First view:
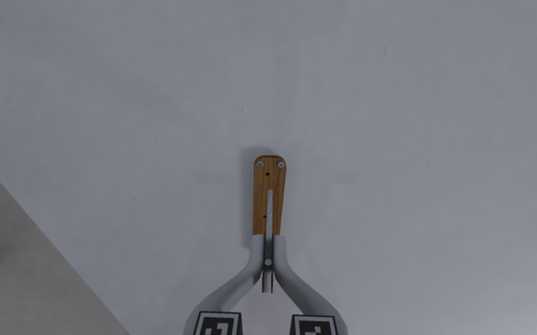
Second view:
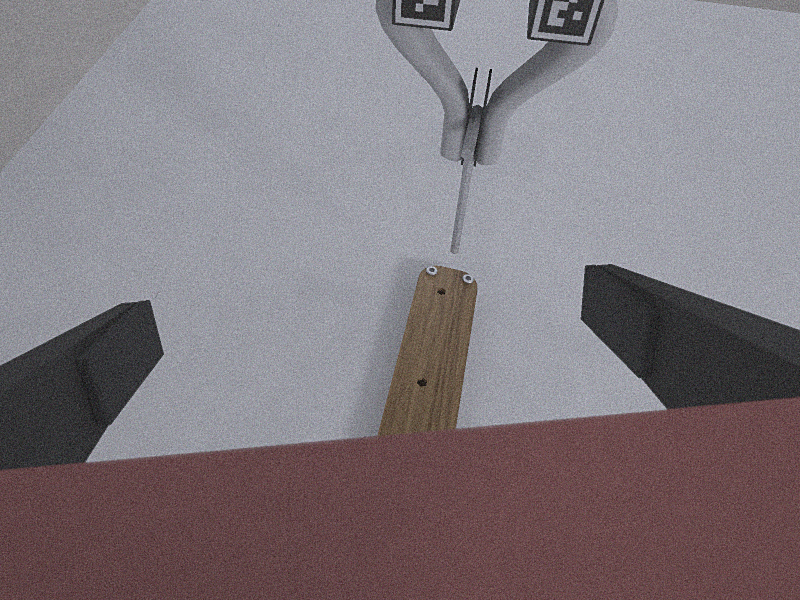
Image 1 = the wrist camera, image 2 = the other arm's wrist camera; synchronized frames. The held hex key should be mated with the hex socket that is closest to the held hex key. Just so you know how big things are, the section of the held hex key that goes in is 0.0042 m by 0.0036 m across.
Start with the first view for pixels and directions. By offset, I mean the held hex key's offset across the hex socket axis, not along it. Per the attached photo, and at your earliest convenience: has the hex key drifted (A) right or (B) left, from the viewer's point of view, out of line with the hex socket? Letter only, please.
A

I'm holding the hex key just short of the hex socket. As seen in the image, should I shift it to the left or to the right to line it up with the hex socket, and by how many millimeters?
To the left, 1.3 mm

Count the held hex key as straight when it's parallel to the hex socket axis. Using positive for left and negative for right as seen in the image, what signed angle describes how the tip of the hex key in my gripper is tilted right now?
-4°

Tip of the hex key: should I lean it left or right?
Left.

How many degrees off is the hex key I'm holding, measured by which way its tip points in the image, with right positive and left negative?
4°
